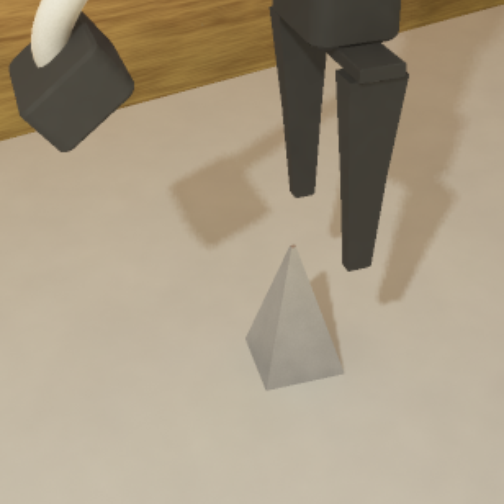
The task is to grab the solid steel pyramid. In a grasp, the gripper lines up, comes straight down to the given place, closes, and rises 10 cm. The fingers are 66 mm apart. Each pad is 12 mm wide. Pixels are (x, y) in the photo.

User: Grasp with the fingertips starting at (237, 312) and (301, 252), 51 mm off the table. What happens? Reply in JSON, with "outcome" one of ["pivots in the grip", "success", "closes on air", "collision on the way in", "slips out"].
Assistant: {"outcome": "slips out"}
